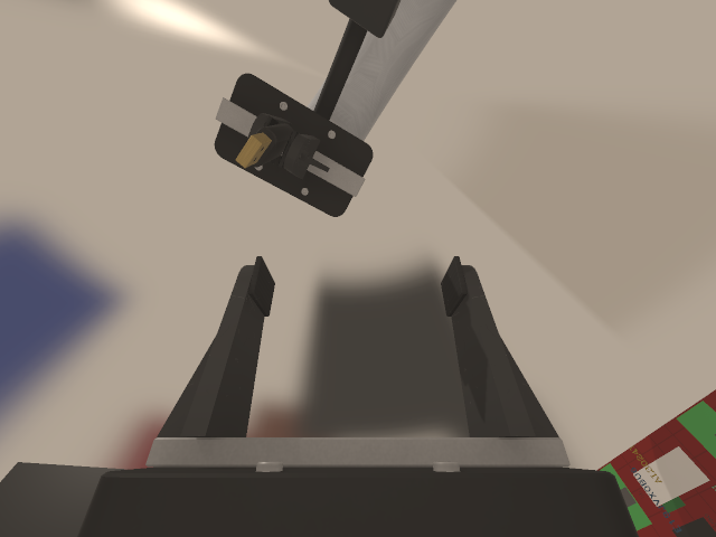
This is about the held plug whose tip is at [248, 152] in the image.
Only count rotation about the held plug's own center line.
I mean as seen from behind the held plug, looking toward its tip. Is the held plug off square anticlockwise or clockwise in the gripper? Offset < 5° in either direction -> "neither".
anticlockwise
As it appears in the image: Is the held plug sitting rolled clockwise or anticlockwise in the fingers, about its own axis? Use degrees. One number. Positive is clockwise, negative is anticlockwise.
14
